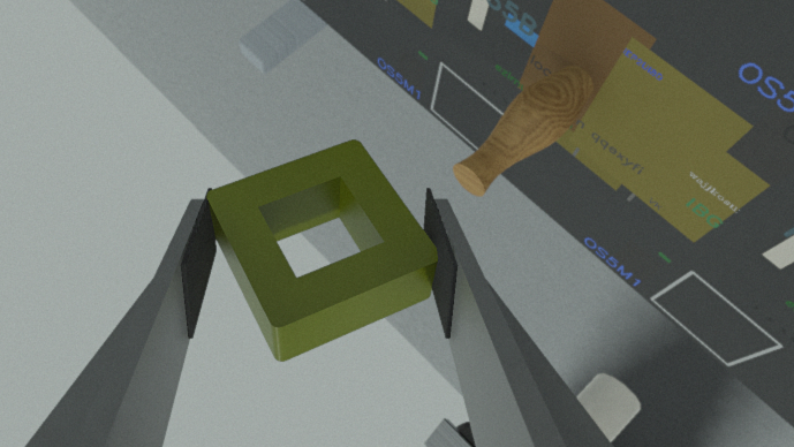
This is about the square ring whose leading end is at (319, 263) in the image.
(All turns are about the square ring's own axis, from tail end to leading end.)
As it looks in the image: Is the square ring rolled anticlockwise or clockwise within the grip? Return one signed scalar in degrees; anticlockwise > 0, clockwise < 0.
+26
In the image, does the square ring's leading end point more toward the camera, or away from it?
Away
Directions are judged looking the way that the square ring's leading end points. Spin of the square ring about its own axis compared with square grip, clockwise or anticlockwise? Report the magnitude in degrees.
Anticlockwise, 26°
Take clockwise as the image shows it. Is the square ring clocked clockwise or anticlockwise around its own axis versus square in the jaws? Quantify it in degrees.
Anticlockwise, 26°
